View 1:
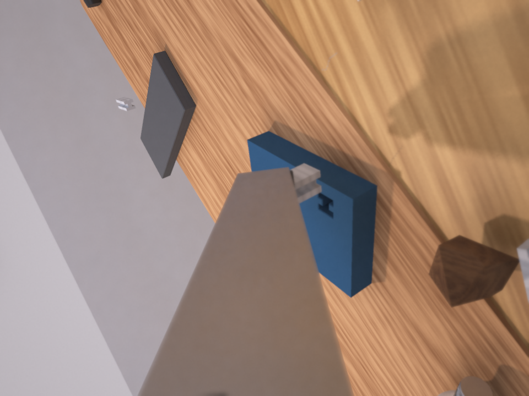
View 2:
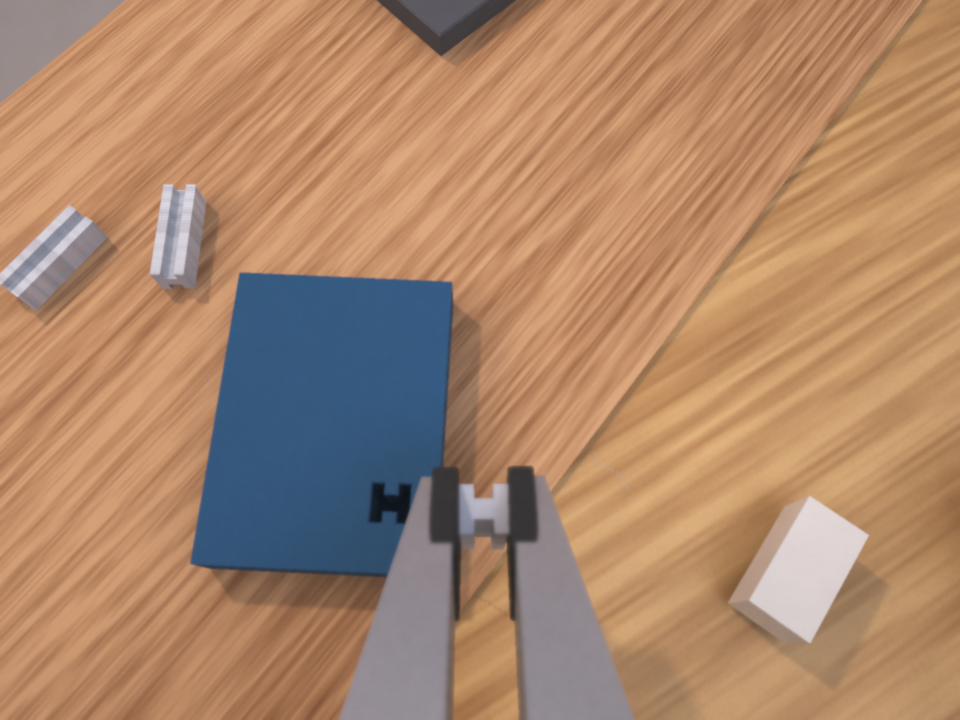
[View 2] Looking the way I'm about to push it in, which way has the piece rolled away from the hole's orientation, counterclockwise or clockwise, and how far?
Counterclockwise, 3°.
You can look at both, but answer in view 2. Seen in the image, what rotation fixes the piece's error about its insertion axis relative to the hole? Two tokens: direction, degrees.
clockwise 3
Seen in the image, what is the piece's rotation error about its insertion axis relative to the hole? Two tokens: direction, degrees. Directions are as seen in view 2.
anticlockwise 3
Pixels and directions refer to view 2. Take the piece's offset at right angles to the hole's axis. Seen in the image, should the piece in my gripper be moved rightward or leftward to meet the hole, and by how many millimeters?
Leftward, 22 mm
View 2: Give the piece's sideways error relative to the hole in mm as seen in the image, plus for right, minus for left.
+22 mm
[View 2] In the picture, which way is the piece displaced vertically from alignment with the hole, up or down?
Down
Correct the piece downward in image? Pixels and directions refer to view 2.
No
